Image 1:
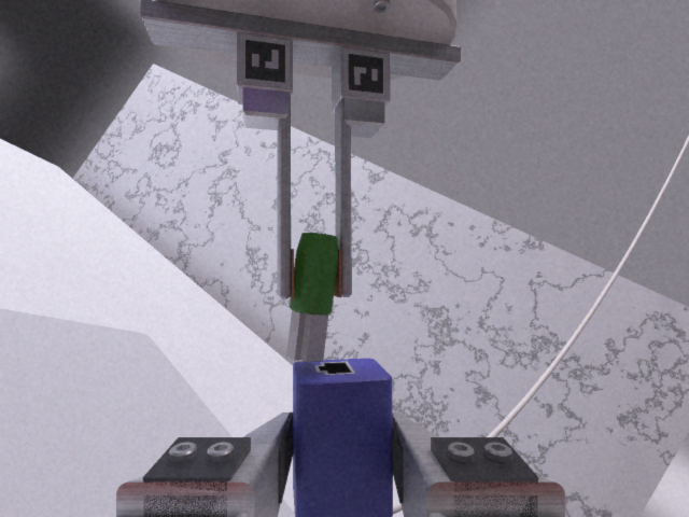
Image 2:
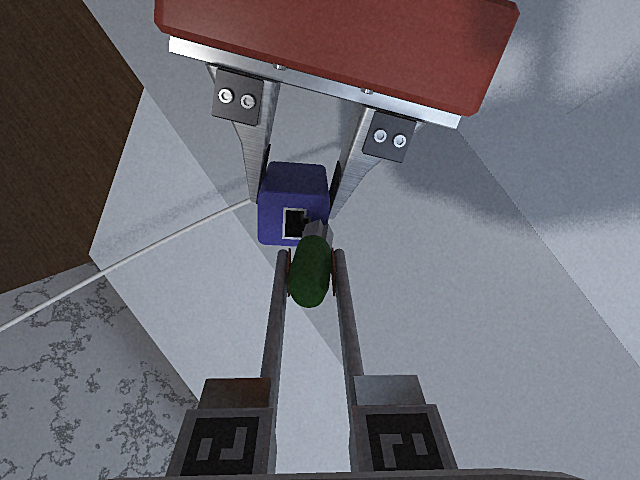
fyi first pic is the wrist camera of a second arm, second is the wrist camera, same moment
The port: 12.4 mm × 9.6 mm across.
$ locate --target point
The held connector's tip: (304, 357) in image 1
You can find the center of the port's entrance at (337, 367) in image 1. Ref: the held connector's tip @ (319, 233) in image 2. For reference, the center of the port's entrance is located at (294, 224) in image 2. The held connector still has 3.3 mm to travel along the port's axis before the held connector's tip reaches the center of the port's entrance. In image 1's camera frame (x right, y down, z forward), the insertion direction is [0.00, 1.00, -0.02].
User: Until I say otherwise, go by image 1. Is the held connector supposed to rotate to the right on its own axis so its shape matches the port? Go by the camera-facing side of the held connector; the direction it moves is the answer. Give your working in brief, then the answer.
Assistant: Across its tip, its midline runs from (293, 358) to (315, 357)
Matched to the port, that would run from (291, 356) to (317, 358)
So it's rolled about 30° to the right
So: no
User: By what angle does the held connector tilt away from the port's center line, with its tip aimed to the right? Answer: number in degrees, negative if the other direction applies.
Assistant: -7
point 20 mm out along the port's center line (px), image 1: (336, 306)
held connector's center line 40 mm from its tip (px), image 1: (319, 236)
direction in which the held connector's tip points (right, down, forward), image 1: [-0.12, 0.99, -0.05]
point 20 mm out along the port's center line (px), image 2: (292, 248)
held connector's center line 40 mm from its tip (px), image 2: (306, 291)
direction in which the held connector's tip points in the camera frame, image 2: [0.10, -0.48, 0.87]
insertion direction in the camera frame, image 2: [-0.03, -0.48, 0.88]
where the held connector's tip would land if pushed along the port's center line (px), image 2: (318, 229)
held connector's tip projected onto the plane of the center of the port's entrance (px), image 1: (304, 367)
